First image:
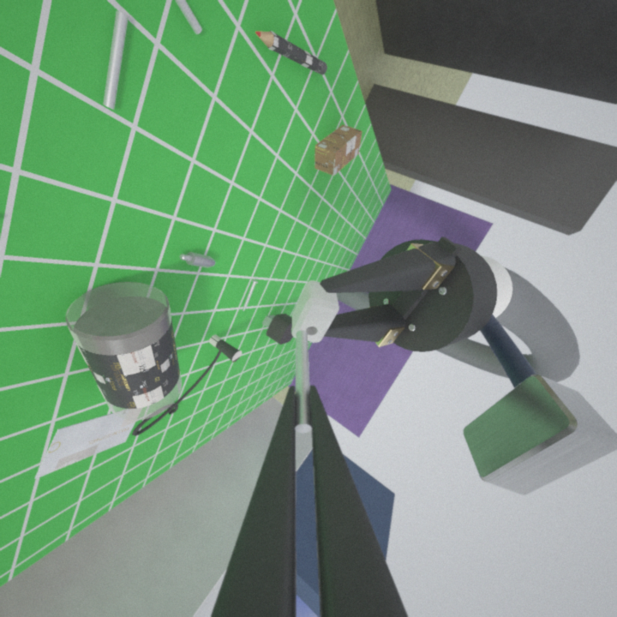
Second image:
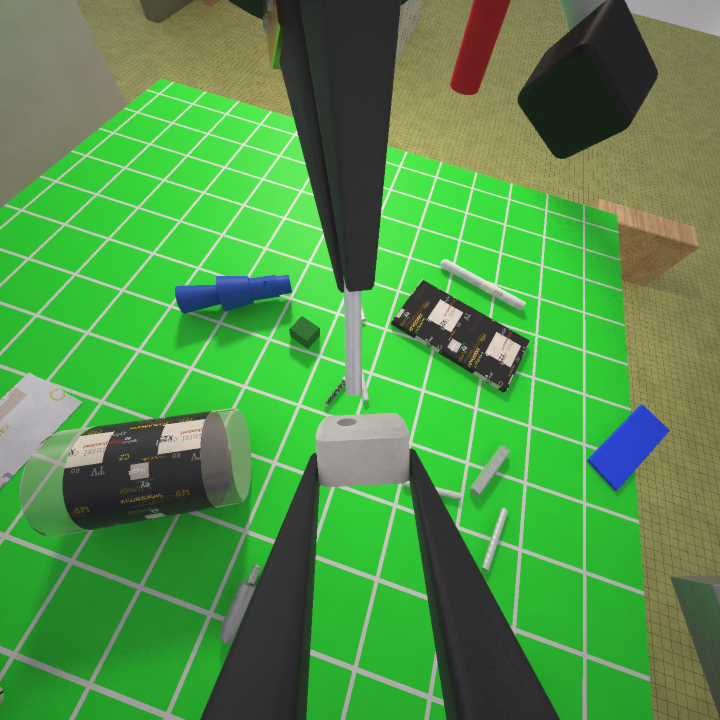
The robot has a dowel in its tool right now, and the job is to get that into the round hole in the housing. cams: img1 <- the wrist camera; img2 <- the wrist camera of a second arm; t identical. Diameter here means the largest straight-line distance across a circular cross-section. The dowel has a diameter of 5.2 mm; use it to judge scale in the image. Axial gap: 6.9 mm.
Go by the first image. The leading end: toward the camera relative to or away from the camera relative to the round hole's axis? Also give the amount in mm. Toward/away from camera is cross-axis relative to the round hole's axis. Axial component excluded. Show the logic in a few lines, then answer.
The first image: leading end at [301, 334], round hole at [311, 330]
The second image: leading end at [353, 393], round hole at [346, 422]
Let g be the gap along the axis, d the offset away from the first image's camera, and s the offset to the right in the first image
s ≈ -4.7 mm
In the first image it looks 1.3 mm out along the axis: 0.69 g + 0.72 d + 0.02 s = 1.3
In the second image it looks 8.6 mm out along the axis: 0.93 g - 0.13 d - 0.35 s = 8.6
Solving: g = 6.8 mm, d = -4.6 mm
=> Toward, 4.6 mm
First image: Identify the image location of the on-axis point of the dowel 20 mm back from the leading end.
[302, 368]
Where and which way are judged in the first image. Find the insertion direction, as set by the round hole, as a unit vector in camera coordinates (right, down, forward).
[-0.04, -0.63, 0.78]
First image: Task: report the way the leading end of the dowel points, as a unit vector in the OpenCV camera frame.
[-0.03, -0.59, 0.81]
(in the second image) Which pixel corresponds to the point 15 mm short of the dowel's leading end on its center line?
[353, 345]
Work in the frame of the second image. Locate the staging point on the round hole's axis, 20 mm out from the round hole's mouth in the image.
[343, 355]
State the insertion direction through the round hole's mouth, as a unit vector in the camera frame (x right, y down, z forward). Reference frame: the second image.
[0.05, 0.98, 0.19]
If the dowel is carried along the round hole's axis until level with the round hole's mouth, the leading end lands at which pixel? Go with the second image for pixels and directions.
[354, 414]
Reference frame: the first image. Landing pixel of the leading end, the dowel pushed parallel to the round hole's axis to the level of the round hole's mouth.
[301, 324]
